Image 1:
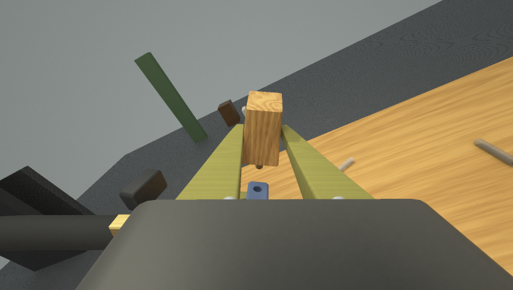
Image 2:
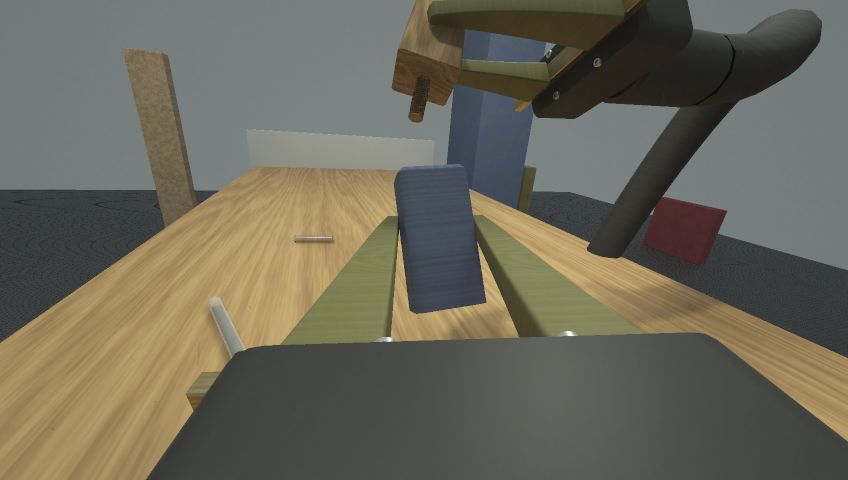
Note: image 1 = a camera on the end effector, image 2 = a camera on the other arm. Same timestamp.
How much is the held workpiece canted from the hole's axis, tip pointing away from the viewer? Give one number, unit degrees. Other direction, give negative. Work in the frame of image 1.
19

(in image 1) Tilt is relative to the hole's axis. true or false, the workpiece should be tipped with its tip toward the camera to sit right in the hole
true

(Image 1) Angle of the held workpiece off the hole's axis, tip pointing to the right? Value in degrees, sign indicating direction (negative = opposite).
0

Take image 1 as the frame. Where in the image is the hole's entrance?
[257, 188]

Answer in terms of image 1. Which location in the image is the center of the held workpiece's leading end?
[259, 166]

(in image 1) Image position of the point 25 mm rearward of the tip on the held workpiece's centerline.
[260, 149]

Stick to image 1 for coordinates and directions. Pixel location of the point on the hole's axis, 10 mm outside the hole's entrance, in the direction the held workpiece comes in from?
[258, 181]

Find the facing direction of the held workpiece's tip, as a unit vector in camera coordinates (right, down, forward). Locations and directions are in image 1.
[-0.04, 0.69, 0.72]

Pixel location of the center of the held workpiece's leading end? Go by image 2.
[415, 118]

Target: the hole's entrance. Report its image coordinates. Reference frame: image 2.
[422, 172]

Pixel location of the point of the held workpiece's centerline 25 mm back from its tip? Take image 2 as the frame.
[424, 76]

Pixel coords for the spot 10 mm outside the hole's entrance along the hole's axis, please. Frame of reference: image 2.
[419, 153]

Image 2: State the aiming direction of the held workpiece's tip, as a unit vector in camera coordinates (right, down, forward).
[-0.20, 0.96, -0.18]

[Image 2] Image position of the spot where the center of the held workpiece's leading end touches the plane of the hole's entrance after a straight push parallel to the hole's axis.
[422, 171]

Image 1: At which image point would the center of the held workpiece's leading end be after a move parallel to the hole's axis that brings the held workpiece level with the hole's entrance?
[257, 188]
